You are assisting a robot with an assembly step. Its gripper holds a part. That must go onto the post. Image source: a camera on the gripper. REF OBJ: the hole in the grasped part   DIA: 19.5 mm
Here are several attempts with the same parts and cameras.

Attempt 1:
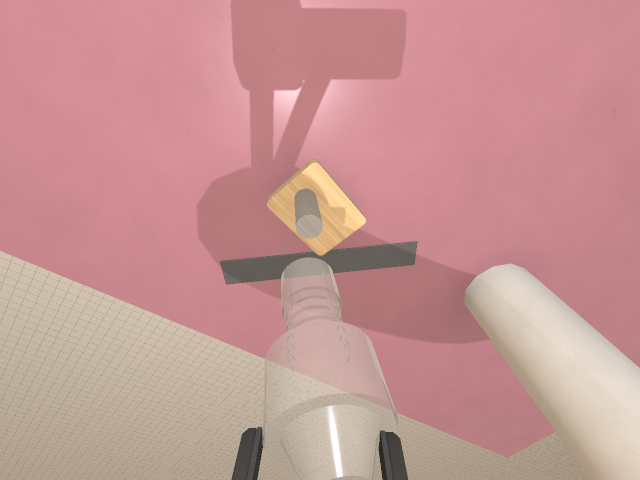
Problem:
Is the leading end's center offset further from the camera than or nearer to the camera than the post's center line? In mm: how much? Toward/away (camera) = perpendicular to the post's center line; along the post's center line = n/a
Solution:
1 mm further

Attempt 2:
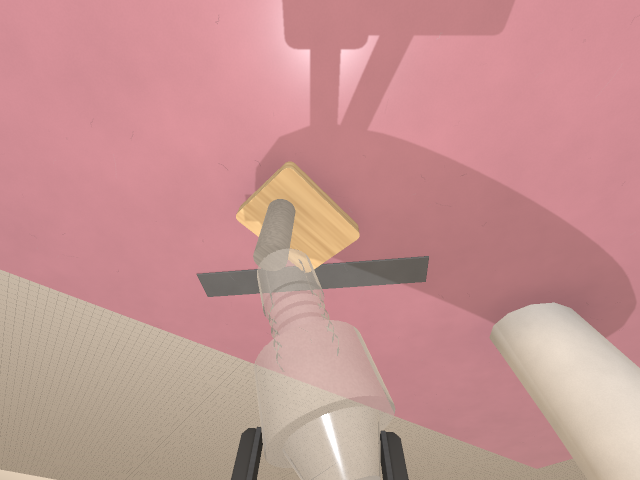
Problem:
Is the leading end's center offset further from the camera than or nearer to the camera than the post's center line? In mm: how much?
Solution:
5 mm nearer
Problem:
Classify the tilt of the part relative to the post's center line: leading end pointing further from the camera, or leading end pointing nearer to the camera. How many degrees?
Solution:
4° further

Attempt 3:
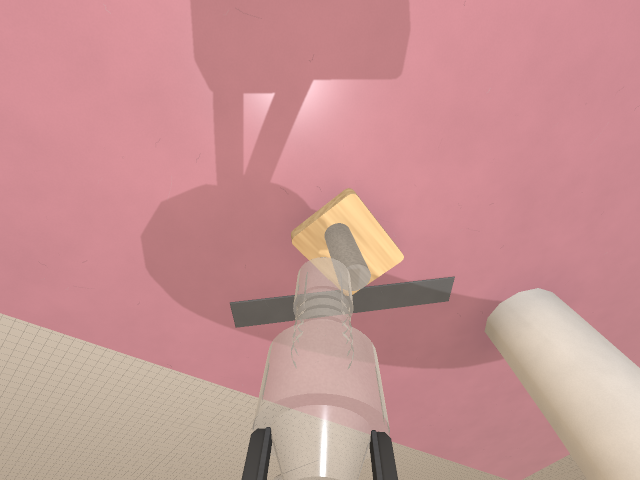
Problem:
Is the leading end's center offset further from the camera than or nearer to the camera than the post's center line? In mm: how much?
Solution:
11 mm nearer
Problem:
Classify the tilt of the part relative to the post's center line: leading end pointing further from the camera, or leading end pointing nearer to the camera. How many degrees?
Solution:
3° further

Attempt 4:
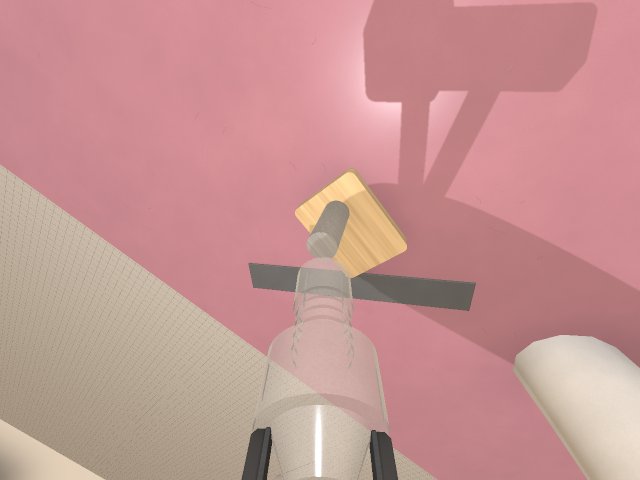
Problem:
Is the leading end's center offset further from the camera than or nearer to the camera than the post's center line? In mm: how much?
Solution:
3 mm further

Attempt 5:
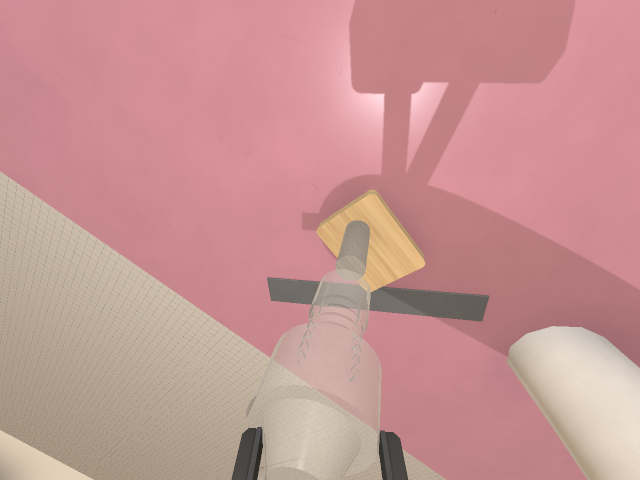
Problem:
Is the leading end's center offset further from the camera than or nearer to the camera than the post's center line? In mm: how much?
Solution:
4 mm nearer
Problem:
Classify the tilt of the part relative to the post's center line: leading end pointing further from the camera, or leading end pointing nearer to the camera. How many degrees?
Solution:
5° further

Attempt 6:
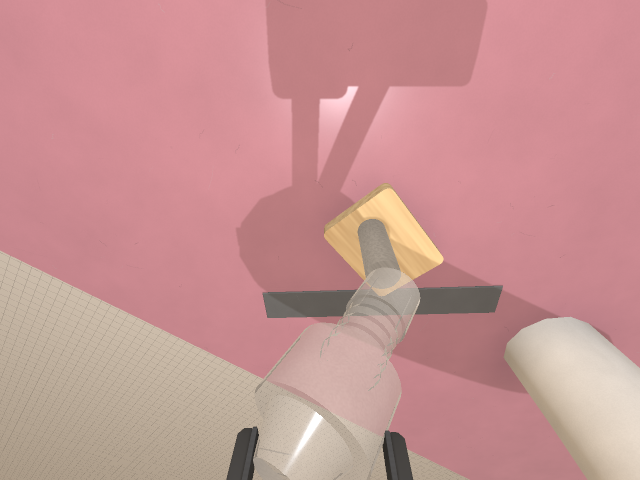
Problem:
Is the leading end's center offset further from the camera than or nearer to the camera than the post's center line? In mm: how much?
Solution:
1 mm further

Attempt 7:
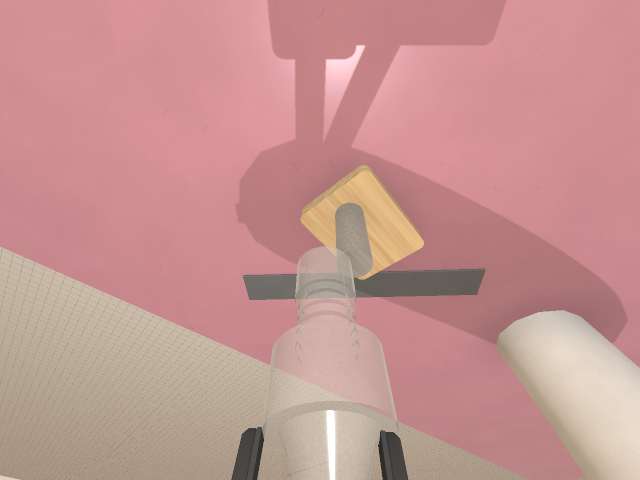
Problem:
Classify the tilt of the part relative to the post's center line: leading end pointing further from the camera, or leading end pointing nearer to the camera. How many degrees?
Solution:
0°

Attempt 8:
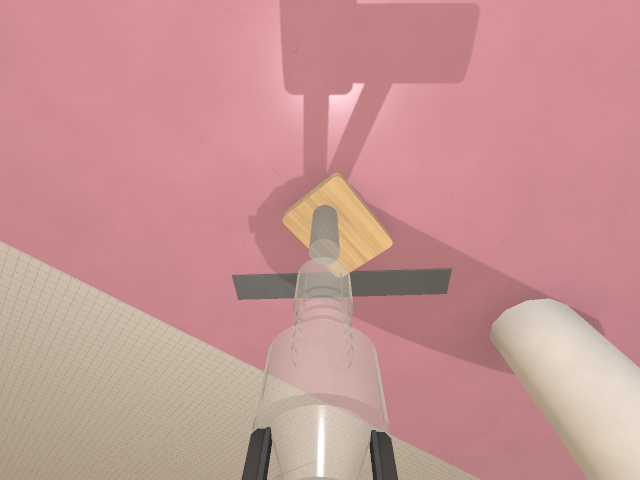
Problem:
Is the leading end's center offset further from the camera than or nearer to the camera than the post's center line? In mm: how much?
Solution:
0 mm
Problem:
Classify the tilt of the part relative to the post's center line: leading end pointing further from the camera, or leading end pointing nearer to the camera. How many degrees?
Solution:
0°
